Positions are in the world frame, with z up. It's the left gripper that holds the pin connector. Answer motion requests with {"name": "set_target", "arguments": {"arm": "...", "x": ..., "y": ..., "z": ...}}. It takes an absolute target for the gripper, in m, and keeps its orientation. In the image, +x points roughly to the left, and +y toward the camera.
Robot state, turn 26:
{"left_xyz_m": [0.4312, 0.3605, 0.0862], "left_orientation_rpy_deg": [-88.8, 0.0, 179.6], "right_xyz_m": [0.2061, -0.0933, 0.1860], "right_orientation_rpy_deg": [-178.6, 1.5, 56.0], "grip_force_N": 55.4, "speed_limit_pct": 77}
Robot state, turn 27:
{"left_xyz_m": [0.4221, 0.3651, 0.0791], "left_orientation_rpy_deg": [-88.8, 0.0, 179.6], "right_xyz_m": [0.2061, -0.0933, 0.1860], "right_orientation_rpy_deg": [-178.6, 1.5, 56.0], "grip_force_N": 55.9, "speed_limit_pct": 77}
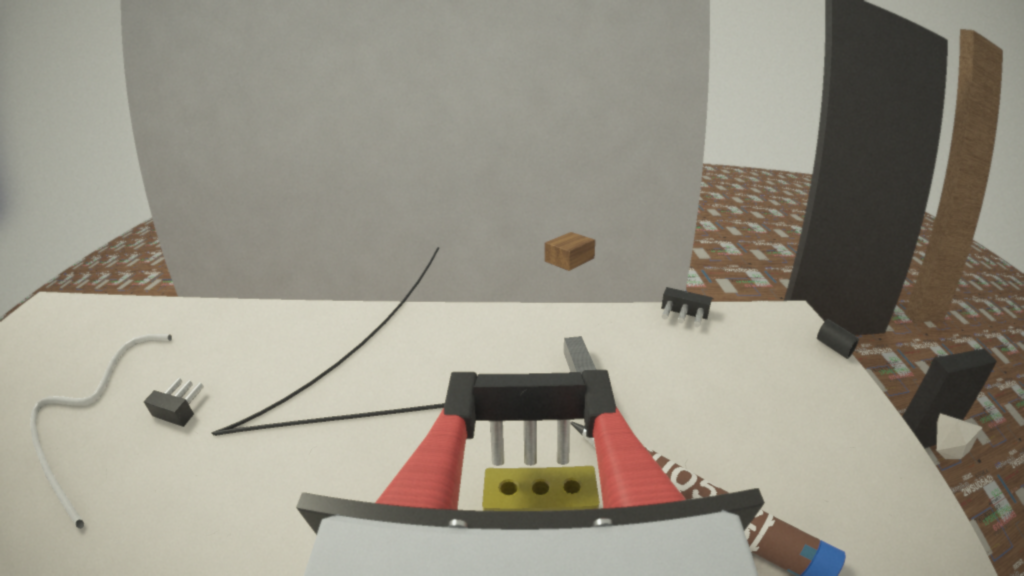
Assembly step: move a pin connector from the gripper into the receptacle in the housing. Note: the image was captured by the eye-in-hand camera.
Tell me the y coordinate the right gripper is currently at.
-0.0933 m

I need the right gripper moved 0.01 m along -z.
{"name": "set_target", "arguments": {"arm": "right", "x": 0.2061, "y": -0.0933, "z": 0.1760}}

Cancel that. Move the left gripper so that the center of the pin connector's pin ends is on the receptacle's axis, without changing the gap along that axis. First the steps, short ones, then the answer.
Now at [0.4221, 0.3651, 0.0791]
Move by [-0.0037, 0.0046, 0.0000]
x: 0.4221 - 0.0037 = 0.4184
y: 0.3651 + 0.0046 = 0.3697
z: 0.0791 + 0.0000 = 0.0791
Answer: {"name": "set_target", "arguments": {"arm": "left", "x": 0.4184, "y": 0.3697, "z": 0.0791}}
